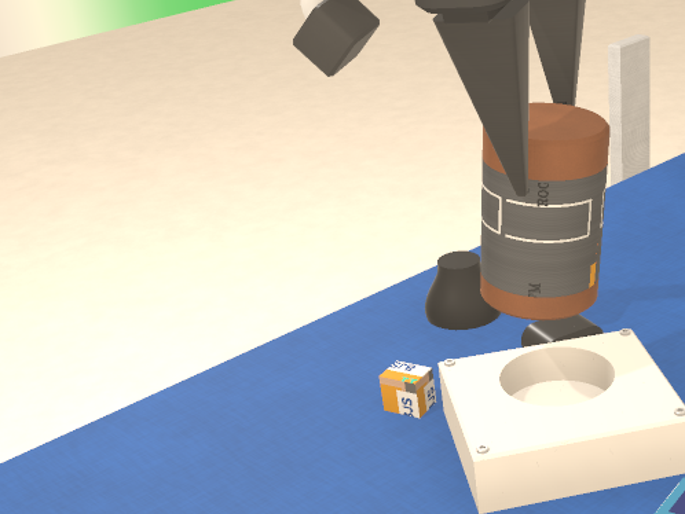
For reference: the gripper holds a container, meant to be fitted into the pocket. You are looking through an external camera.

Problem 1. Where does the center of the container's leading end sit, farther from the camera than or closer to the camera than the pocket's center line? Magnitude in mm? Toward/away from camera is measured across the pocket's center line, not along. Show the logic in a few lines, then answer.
Bottom at (538, 295), pocket at (557, 375)
Gap along the axis ≈ 44.5 mm
Pushed straight in, it lands at (543, 373)
Its miss has a component of 2.9 px farther from the camera
Scale that way ≈ 1.0 px/mm
Offset = 2.9 / 1.0 = 2.9 mm
Answer: farther, 2.9 mm

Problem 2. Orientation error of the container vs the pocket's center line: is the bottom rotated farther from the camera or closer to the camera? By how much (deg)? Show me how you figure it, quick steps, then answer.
If it were straight, the container would be seen about 64° from end-on
It's seen about 63° from end-on
Its back end leans 64 - 63 = 1° closer to the camera, so its bottom points farther from the camera
Answer: farther, 1°

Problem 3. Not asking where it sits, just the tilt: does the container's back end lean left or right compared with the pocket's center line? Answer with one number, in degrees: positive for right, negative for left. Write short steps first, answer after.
Bottom at (538, 295)
50 mm back along its center line: (543, 198)
If it were straight, that would be at (532, 198)
The difference has a component of 10.4 px right
At about 2.15 px/mm, that's 10.4 / 2.15 = 4.8 mm
Its back end leans asin(4.8 / 50) = 6° that way, so its bottom points left
Answer: 6
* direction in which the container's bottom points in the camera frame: [-0.04, 0.85, 0.53]
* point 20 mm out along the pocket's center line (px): (555, 340)
